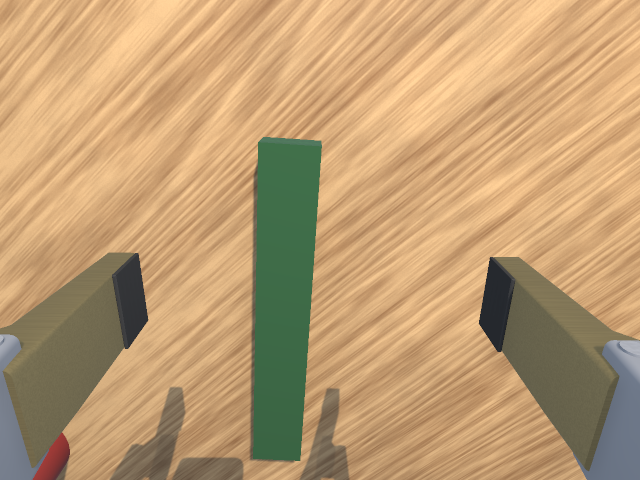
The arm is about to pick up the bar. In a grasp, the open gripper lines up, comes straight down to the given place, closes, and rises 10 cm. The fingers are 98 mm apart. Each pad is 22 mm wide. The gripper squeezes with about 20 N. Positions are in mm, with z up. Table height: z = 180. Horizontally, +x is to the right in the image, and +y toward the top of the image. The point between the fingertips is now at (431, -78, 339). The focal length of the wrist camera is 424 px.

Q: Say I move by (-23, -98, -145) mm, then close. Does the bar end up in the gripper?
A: Yes

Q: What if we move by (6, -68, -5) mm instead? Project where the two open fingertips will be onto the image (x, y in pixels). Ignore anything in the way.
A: (194, 454) and (470, 455)

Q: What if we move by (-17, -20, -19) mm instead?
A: (123, 314) and (405, 317)

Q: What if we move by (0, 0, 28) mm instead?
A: (96, 344) and (528, 347)

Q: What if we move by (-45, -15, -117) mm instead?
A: (147, 215) and (323, 217)

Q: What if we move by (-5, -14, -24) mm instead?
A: (160, 293) and (439, 296)

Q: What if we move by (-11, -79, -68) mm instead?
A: (195, 366) and (390, 367)
